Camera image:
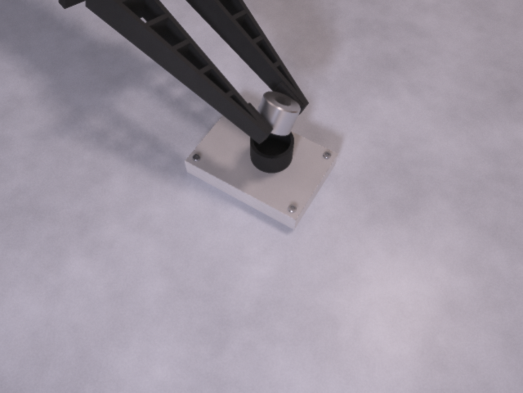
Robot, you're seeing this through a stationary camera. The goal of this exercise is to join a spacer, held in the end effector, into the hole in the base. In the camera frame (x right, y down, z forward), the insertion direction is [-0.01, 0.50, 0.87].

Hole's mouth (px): (272, 140)

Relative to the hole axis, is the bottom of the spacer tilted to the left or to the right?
Left

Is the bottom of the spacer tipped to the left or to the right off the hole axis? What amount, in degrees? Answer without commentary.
Left, 19 degrees
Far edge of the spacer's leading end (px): (270, 115)
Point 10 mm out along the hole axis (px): (272, 130)

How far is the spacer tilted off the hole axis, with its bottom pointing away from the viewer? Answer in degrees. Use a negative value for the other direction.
-26

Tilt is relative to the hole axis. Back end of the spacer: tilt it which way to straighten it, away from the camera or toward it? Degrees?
Toward the camera, 26°
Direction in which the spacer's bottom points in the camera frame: [-0.36, 0.77, 0.54]
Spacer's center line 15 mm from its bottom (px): (282, 101)
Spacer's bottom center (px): (272, 124)

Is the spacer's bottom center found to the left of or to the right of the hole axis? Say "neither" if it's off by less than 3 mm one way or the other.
neither
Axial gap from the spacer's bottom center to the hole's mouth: 17 mm

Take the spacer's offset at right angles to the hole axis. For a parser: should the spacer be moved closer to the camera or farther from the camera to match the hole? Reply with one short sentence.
It should be moved farther from the camera.

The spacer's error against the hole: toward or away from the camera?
Toward
